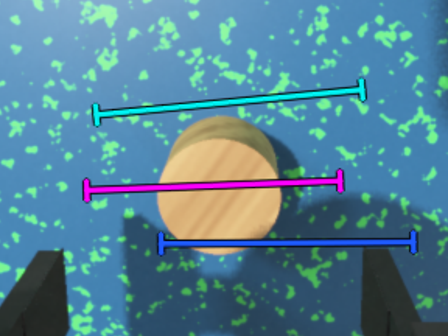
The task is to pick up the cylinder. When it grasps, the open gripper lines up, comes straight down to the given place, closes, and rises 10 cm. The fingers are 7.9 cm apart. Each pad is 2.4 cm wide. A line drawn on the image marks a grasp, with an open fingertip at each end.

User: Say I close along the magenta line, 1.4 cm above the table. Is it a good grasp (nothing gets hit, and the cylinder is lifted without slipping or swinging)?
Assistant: Yes.
